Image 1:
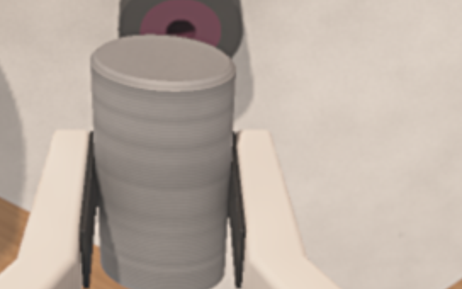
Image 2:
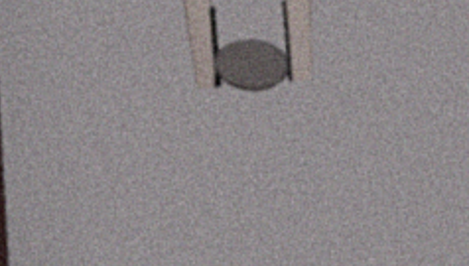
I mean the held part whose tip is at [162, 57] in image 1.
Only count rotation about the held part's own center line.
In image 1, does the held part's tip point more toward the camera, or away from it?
toward
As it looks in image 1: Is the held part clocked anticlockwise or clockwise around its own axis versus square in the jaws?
clockwise
